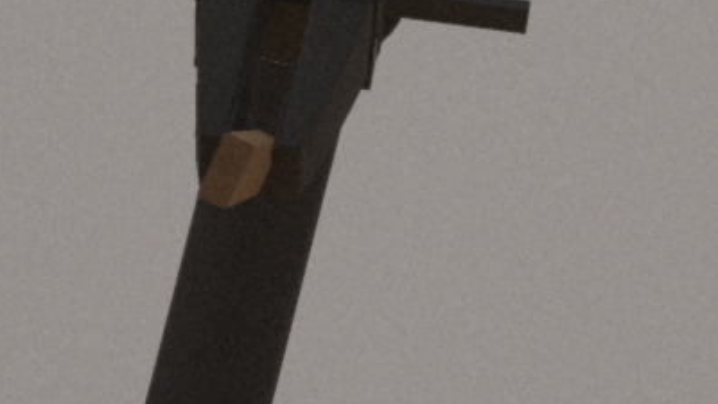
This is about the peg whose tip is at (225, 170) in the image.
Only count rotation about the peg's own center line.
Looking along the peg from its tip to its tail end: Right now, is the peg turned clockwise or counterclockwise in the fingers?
Clockwise
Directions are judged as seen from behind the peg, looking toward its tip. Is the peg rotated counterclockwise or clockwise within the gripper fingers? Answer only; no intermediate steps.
Counterclockwise
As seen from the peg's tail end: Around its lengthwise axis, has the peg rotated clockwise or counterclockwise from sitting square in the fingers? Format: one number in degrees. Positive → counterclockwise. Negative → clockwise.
+18
